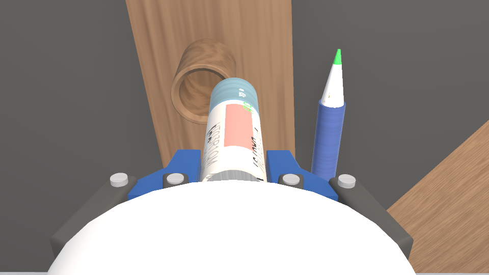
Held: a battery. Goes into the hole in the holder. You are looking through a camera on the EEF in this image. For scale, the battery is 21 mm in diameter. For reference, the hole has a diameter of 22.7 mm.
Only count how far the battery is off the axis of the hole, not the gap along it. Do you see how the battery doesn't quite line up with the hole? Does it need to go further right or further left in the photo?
It needs to go further left.
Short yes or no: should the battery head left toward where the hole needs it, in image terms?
Yes
